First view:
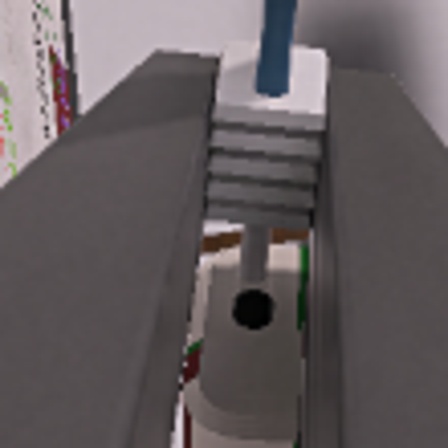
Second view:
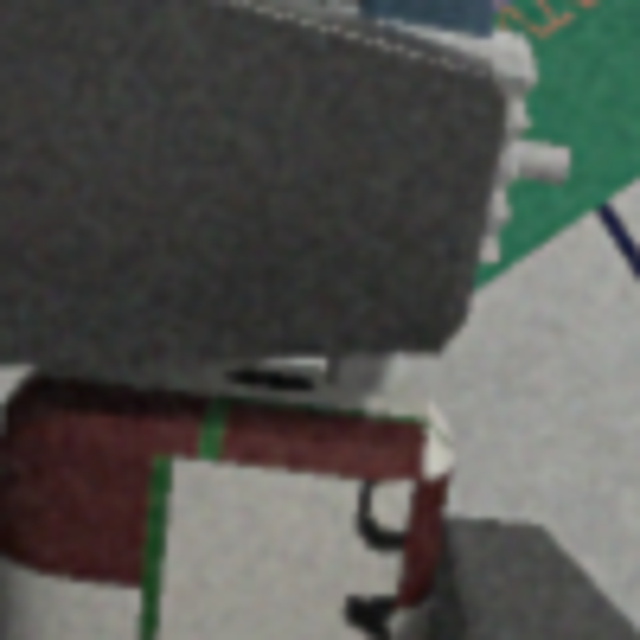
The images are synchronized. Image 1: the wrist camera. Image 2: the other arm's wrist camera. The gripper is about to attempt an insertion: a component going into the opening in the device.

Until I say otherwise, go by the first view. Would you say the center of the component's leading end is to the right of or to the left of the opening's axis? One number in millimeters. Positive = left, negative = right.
0
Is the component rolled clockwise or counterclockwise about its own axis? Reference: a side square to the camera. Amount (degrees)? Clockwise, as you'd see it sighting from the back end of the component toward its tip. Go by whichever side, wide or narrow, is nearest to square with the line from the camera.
Hard to tell from this view: somewhere between 7.0° clockwise and 23.0° counterclockwise. A closer look or another angle would help.
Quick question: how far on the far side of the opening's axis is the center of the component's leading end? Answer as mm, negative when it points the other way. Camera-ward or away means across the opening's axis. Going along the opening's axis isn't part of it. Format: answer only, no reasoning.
6
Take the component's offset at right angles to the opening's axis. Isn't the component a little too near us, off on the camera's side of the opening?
No
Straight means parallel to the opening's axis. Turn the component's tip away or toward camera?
away
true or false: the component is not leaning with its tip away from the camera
true
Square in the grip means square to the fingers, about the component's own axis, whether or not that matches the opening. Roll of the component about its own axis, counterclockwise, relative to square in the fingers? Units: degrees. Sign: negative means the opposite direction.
0.0
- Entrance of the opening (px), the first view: [253, 309]
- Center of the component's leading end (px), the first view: [252, 270]
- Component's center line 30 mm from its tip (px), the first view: [276, 40]
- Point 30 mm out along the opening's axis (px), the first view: [262, 82]
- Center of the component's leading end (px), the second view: [358, 385]
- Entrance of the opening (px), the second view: [269, 379]
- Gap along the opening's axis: 0 mm
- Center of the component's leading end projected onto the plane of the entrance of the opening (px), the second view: [358, 389]
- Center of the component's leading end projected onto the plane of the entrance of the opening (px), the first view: [252, 271]
